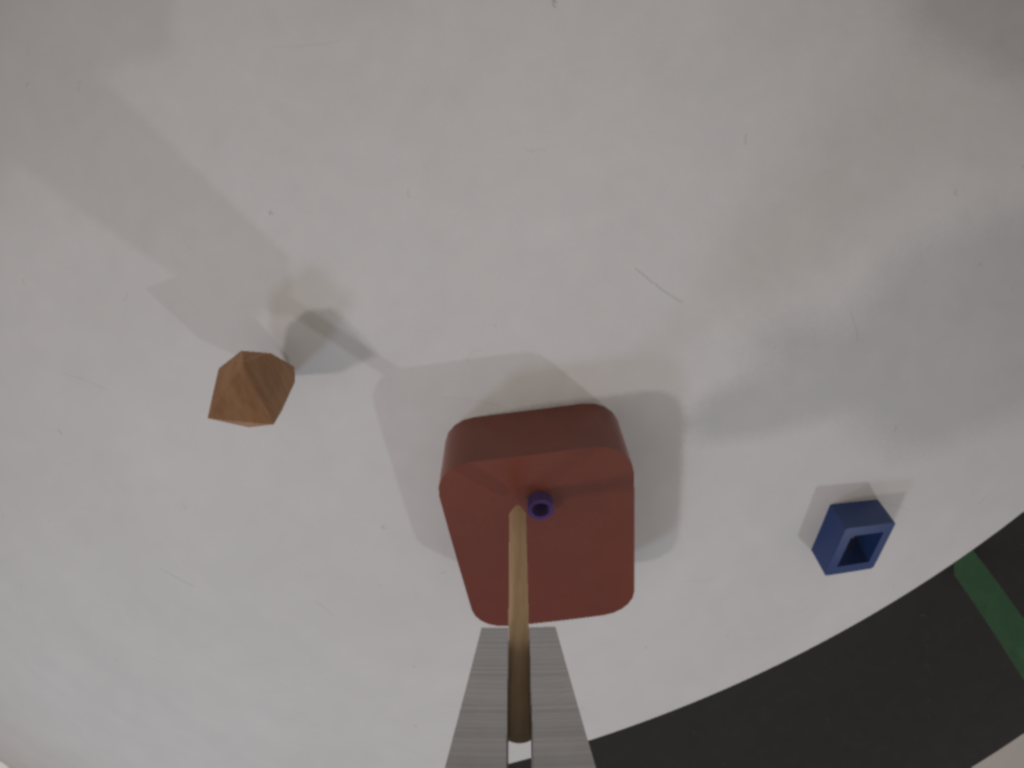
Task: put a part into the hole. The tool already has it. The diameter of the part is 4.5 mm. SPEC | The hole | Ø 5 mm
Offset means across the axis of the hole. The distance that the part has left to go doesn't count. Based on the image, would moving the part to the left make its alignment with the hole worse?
Yes
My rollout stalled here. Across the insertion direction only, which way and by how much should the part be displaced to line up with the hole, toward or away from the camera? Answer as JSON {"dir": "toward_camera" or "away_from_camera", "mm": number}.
{"dir": "away_from_camera", "mm": 1.4}
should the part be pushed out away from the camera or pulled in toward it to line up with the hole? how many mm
pushed out away from the camera, 1.4 mm
